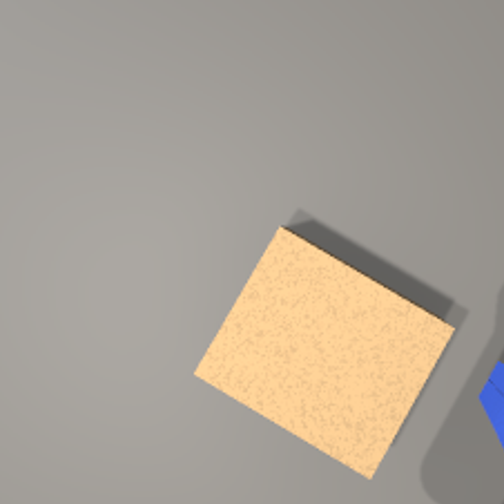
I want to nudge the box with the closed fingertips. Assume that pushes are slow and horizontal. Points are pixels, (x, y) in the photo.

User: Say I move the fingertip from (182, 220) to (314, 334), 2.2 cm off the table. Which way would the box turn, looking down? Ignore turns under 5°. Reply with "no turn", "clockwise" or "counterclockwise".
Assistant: no turn
